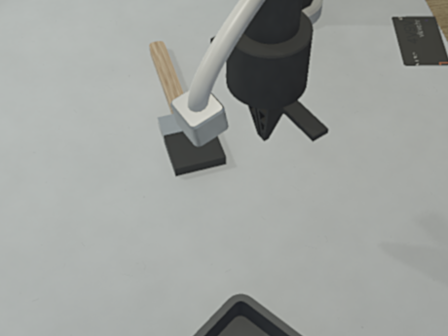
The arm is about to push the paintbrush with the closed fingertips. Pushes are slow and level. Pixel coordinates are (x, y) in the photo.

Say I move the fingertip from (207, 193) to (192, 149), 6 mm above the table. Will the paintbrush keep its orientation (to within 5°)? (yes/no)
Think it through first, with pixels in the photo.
In the photo, it goes mostly up.
The center of mass is at (182, 115).
The push's line passes through the center of mass.
Pushing up, through the center of mass, slides it with almost no turn.
Answer: yes
